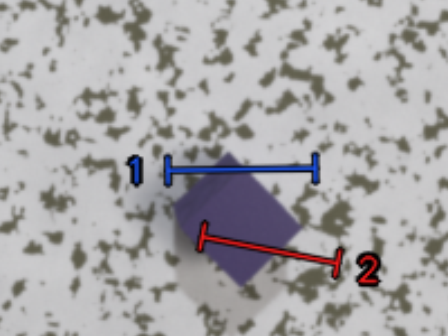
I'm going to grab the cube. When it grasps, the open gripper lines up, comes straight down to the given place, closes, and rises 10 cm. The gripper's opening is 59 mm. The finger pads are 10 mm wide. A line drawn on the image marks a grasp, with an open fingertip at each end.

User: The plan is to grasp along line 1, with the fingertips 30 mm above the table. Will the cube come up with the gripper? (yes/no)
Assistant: no
